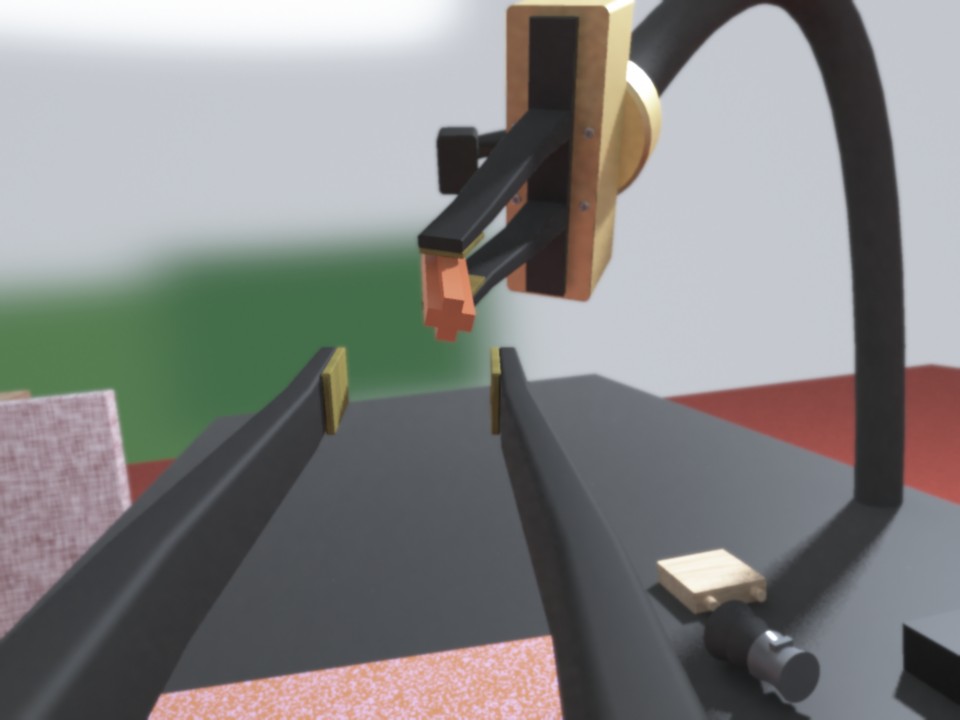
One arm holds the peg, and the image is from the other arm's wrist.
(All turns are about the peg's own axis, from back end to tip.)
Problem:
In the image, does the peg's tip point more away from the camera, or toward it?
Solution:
Toward
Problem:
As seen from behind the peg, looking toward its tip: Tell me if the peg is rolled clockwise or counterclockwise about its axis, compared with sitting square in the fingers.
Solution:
Counterclockwise
